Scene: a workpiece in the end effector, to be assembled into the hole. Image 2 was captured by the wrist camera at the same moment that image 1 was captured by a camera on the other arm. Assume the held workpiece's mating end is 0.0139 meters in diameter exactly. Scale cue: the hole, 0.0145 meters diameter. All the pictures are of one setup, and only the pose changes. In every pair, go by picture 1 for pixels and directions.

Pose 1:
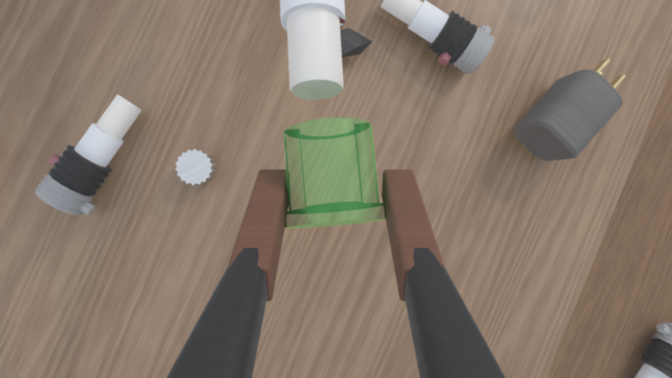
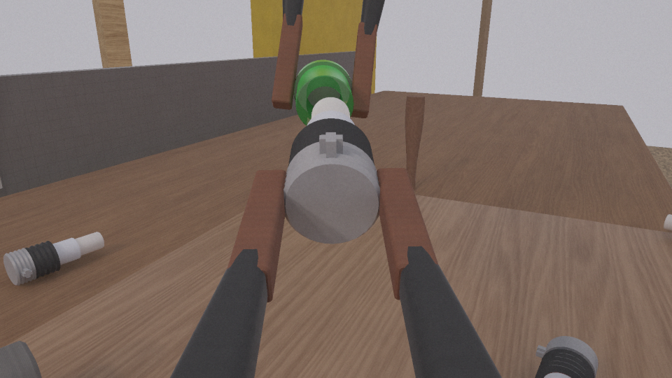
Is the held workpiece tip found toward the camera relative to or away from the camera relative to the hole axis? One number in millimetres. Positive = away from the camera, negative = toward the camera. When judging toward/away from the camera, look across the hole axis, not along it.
0.6
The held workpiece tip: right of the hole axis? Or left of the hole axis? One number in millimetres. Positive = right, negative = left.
-1.9
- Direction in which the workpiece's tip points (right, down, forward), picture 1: [0.06, 0.98, -0.17]

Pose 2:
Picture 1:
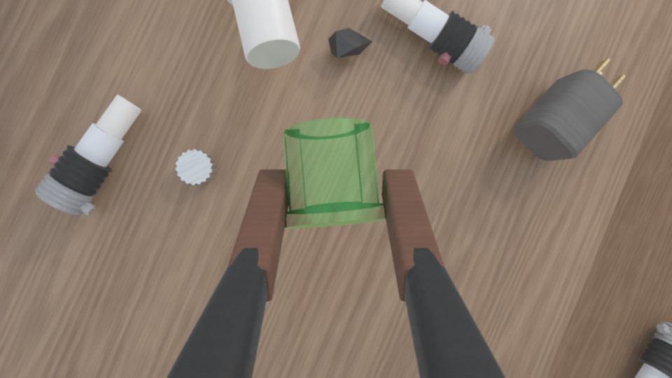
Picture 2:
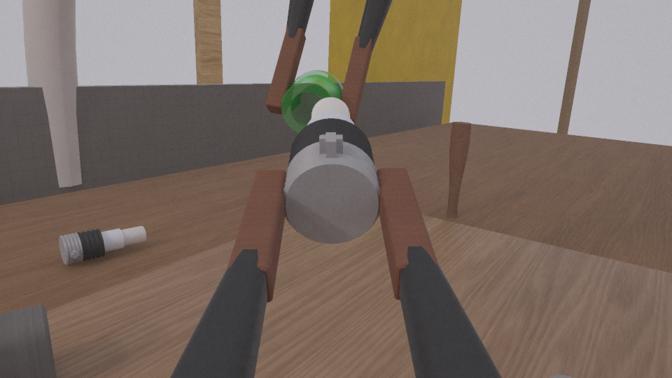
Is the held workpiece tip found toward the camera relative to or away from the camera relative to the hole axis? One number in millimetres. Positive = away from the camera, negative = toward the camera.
-3.4
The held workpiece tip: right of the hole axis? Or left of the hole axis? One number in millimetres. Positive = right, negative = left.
-12.1
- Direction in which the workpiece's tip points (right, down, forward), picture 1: [0.25, 0.95, -0.21]

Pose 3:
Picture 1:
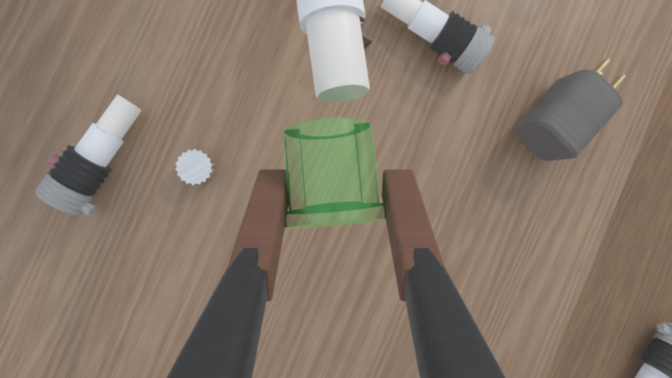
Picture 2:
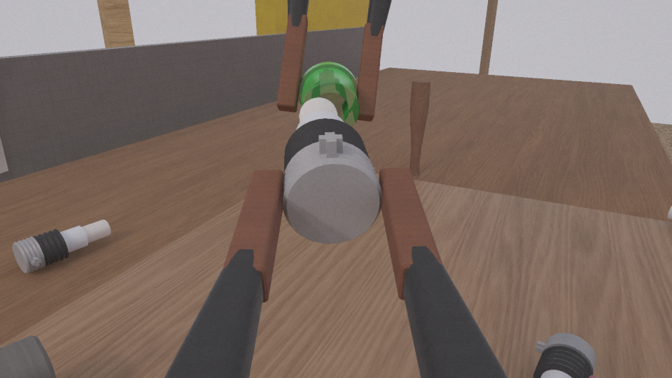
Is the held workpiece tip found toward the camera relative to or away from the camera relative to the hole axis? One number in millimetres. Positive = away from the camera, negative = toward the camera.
-0.7
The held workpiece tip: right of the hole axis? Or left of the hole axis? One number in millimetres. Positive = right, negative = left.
4.7
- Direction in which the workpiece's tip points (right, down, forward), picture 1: [0.14, 0.98, -0.11]

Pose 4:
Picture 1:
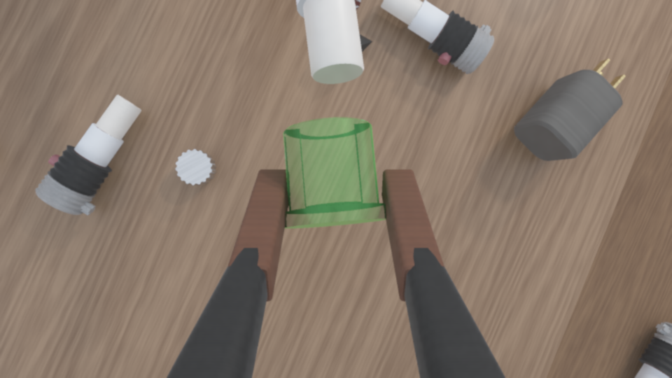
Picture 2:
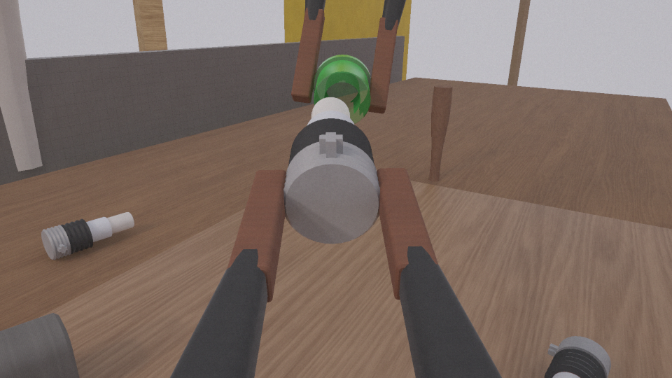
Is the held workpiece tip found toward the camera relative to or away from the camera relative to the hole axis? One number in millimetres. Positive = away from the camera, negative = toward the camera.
1.5
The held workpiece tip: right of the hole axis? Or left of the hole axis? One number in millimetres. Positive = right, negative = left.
3.9
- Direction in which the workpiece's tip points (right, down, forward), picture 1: [0.12, 0.98, -0.13]

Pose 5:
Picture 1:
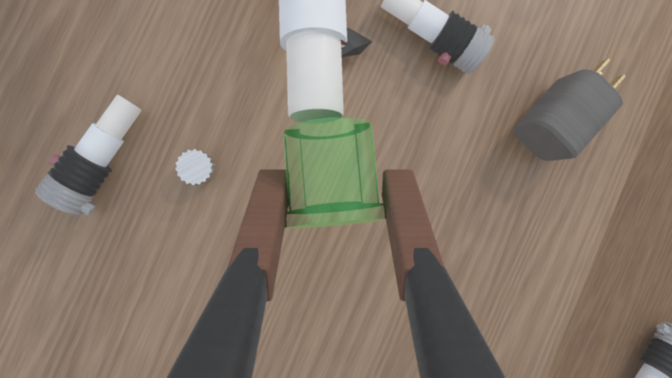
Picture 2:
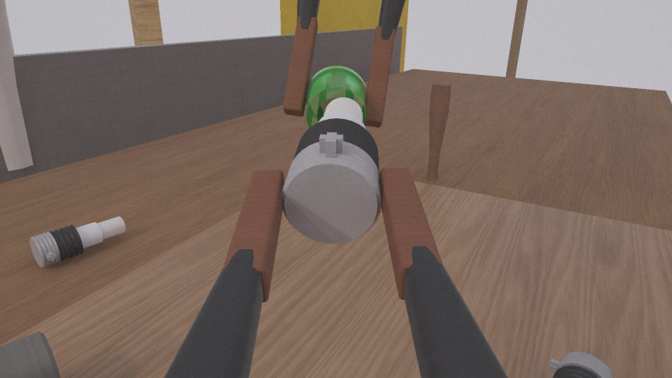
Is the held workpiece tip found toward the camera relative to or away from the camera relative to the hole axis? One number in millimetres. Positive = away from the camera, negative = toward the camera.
-1.8
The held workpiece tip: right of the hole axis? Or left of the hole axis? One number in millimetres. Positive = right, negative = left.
-2.6
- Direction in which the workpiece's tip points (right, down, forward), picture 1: [0.04, 0.99, -0.12]

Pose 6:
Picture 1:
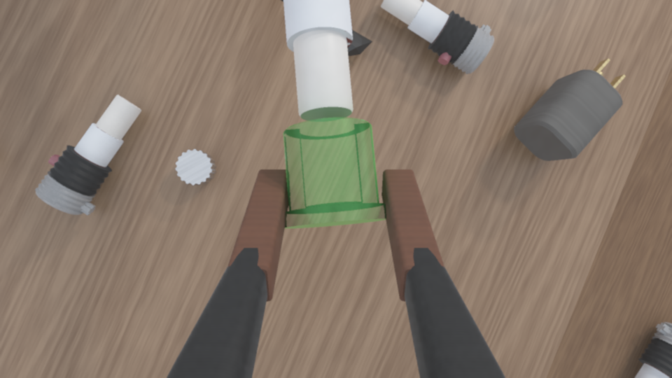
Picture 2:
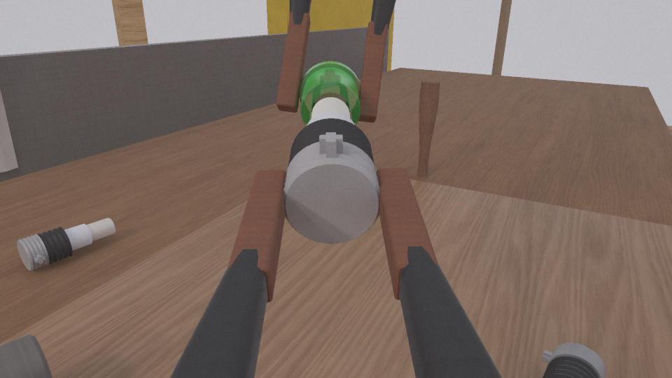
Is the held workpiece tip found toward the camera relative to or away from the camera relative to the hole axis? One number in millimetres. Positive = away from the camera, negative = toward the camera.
0.0
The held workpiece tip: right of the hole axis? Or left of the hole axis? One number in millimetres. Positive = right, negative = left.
0.0
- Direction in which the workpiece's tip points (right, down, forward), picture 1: [0.09, 0.99, -0.11]
